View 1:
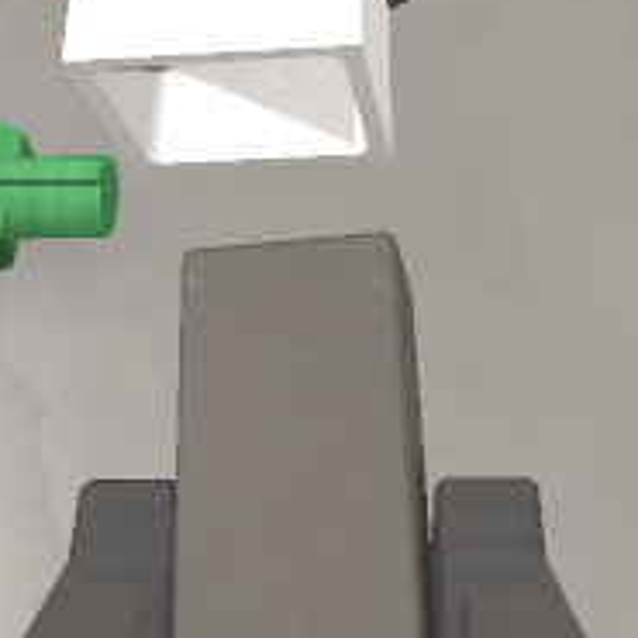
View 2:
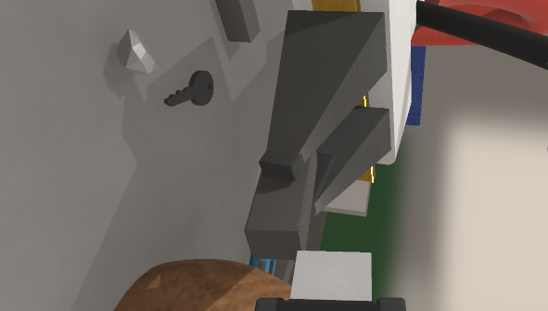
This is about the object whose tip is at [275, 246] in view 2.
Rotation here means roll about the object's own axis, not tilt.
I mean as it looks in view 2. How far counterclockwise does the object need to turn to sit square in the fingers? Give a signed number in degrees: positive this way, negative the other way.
6
